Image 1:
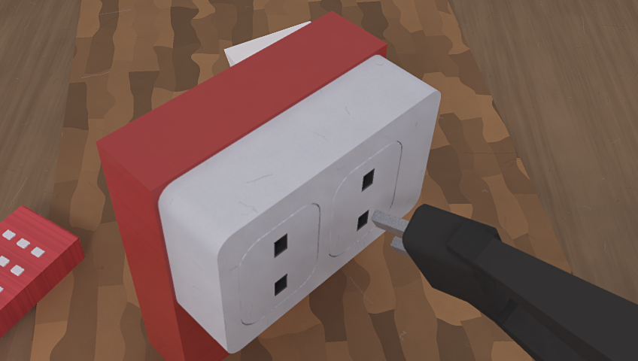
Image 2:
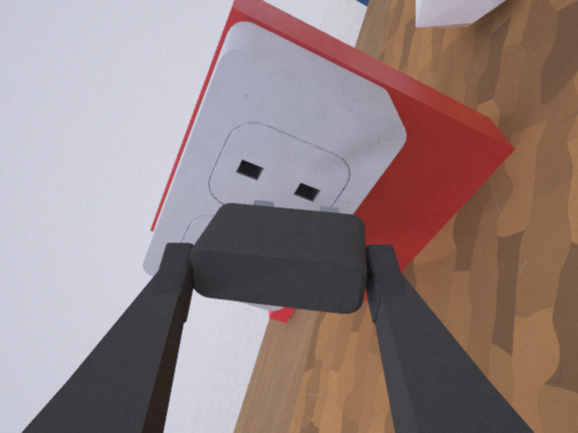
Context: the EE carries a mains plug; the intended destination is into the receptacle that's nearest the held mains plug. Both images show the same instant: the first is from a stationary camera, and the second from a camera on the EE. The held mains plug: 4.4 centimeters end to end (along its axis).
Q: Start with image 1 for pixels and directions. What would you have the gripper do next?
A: Swing the mains plug's back end 15° down in the image and 7° farther from the camera, pivoting on its tip. Twist it 24° clockwise, as seen from its back end. Move the mains plug 4.4 mm up in the image and 5.3 mm closer to the camera. Then guide it straight in.

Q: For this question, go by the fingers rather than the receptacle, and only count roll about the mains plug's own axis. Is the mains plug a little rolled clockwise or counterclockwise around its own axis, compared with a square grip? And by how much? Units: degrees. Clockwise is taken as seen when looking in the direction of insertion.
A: clockwise, 1°
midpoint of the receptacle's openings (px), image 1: [365, 200]
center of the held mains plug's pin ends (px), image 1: [385, 231]
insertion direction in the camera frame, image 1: [-0.71, -0.54, 0.46]
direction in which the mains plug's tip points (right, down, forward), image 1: [-0.79, -0.28, 0.55]
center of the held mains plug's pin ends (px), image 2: [296, 208]
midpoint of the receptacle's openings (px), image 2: [279, 181]
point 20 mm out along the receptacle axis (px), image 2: [279, 217]
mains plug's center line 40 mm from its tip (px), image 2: [277, 272]
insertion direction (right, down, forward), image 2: [-0.02, -0.64, 0.77]
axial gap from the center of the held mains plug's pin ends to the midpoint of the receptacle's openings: 11.0 mm
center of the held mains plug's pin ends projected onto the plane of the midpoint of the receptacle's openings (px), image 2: [295, 189]
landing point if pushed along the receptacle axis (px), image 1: [362, 214]

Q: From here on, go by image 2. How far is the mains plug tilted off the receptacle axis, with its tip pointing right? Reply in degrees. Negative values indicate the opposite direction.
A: 9

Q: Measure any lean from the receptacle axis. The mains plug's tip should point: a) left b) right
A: a
